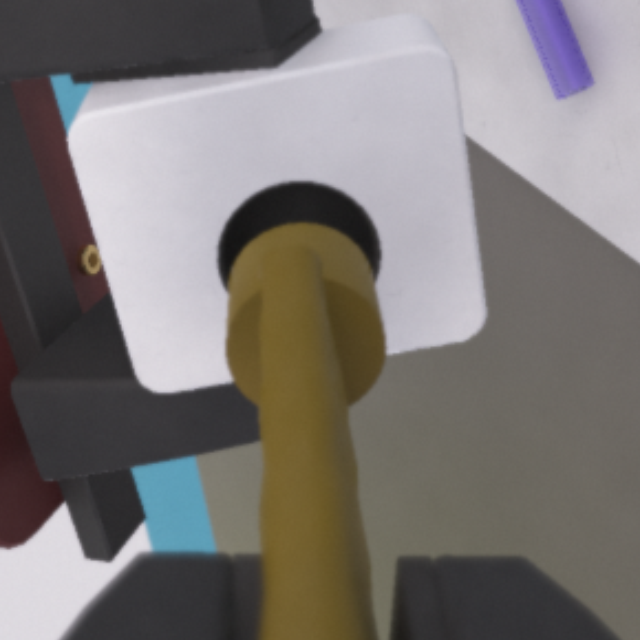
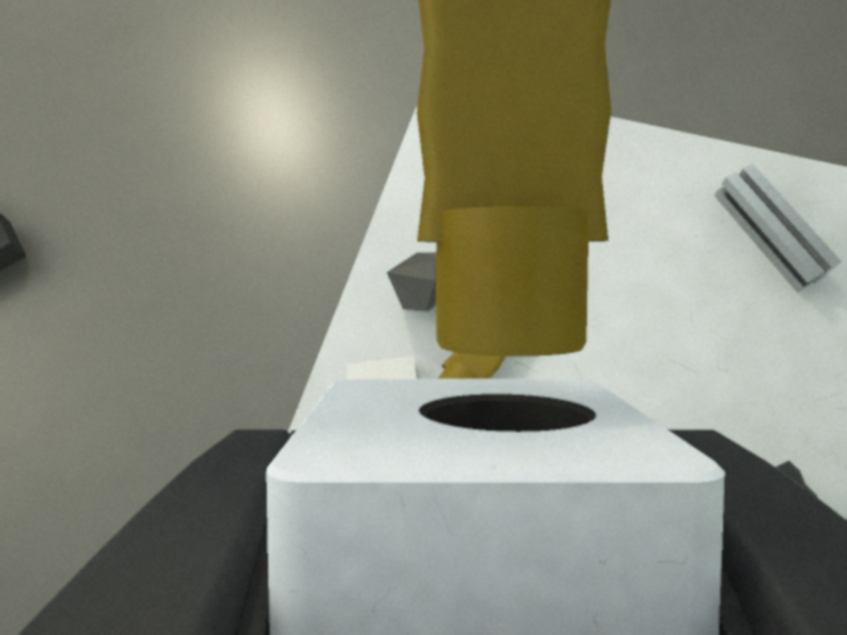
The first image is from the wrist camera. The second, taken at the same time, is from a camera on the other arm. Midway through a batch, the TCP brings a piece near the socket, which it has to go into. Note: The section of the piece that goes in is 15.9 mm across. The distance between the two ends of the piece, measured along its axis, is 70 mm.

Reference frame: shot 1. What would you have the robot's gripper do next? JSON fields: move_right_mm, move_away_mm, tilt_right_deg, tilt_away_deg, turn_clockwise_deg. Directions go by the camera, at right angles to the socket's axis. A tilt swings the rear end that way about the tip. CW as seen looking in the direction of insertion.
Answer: {"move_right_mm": 0.0, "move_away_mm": -0.4, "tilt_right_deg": 0, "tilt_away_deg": 0, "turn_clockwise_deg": 0}
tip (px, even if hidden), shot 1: x=301, y=287
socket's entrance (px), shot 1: x=299, y=258
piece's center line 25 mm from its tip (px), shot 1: x=310, y=408
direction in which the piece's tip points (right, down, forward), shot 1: [0.00, -0.47, 0.88]
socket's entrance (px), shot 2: x=506, y=410
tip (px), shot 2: x=510, y=346
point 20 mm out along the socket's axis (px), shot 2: x=507, y=223
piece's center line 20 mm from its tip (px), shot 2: x=512, y=156
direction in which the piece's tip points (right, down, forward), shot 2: [0.00, 1.00, 0.08]
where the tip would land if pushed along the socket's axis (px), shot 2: x=509, y=410
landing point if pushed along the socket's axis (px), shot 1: x=299, y=261
